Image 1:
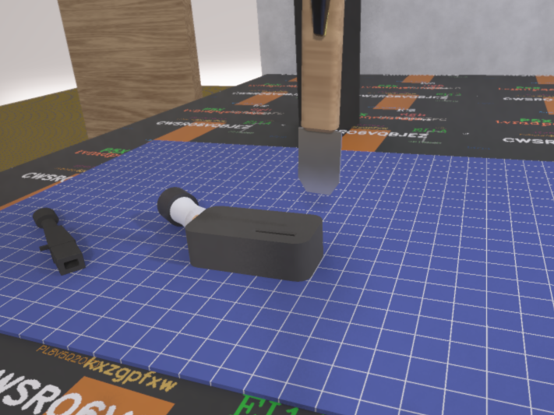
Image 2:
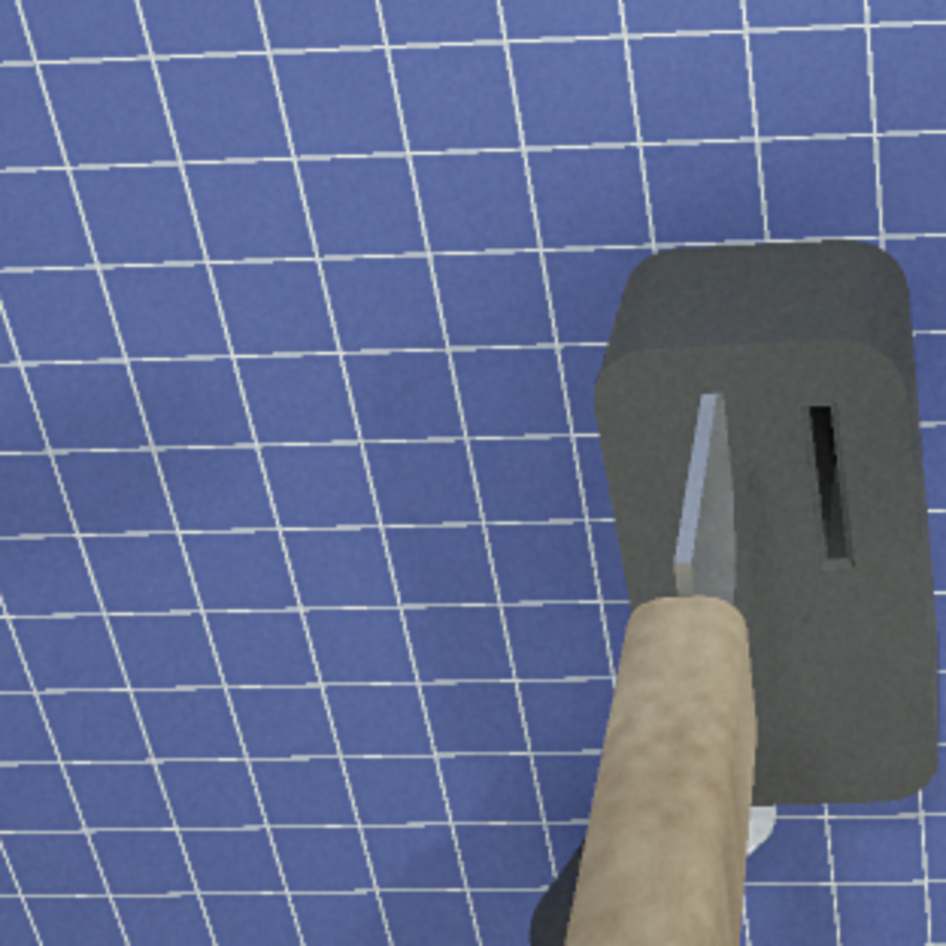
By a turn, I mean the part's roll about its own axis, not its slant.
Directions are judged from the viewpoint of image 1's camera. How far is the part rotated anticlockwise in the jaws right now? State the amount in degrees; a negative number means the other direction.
3

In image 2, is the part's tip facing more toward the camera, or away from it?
Away

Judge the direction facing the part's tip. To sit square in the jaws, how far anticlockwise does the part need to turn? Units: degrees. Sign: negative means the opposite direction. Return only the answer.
3

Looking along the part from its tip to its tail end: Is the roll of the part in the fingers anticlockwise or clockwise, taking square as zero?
Clockwise
